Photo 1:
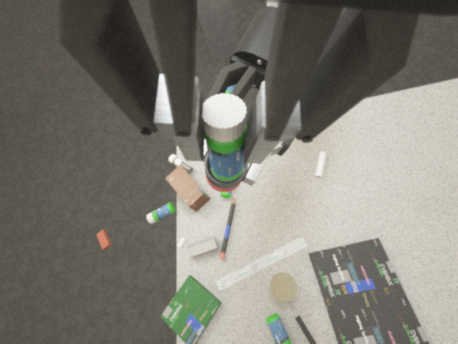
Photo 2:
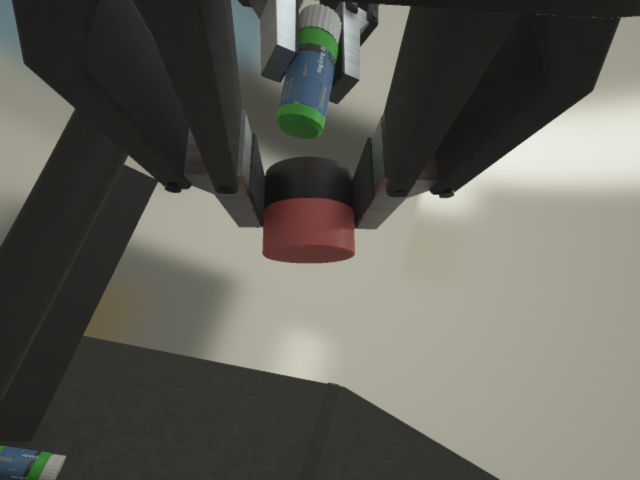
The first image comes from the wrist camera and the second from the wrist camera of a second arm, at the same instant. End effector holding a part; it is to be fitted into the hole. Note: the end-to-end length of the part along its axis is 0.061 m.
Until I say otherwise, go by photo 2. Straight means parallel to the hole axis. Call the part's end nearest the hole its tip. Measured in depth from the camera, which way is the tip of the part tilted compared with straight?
Away from the camera
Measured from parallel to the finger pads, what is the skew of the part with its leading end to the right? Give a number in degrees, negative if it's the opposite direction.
-5
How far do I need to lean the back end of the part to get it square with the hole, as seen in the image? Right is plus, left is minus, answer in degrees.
-10°
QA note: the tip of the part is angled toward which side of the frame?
Left
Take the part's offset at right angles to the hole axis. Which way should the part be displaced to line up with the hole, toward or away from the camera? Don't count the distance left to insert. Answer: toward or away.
toward
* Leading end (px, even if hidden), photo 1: [227, 167]
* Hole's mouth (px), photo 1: [226, 163]
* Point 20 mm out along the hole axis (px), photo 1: [227, 156]
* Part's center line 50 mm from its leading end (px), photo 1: [224, 123]
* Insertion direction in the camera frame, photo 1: [-0.07, 0.26, 0.96]
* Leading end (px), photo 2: [299, 129]
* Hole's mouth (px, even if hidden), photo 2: [309, 178]
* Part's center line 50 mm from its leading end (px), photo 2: [316, 40]
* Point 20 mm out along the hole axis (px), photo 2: [309, 138]
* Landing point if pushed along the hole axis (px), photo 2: [298, 187]
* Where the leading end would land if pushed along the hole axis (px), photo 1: [225, 177]
